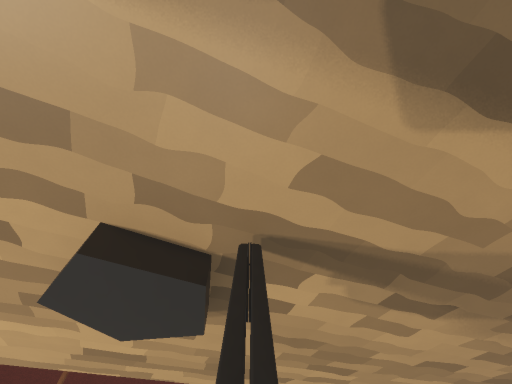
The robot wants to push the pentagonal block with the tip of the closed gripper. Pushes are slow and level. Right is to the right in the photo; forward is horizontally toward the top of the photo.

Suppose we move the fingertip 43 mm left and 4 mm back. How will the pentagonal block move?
It slides, and turns counterclockwise by about 10° (seen from above).
